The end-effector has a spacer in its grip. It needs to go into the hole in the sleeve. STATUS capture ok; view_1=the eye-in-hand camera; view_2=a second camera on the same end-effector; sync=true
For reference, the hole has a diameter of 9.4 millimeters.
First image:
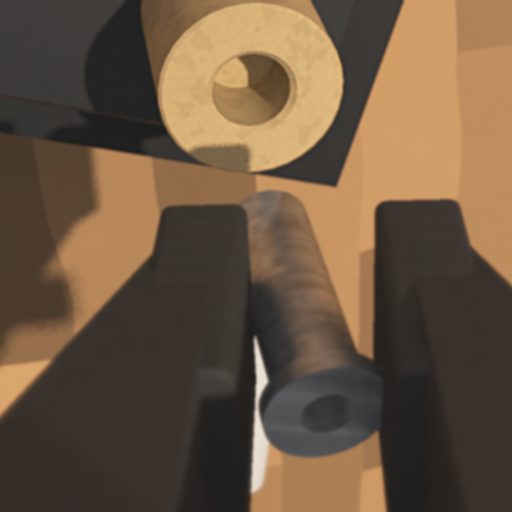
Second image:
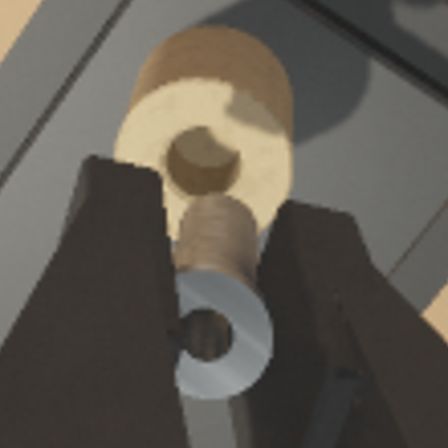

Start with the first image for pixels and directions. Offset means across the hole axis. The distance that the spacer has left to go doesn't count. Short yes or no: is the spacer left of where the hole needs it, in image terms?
Yes
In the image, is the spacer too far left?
Yes
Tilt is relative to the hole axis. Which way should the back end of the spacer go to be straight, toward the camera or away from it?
Toward the camera, by 5°.
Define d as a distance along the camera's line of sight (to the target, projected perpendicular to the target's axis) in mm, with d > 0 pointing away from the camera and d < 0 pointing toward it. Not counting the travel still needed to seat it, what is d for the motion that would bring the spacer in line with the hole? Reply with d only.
-2
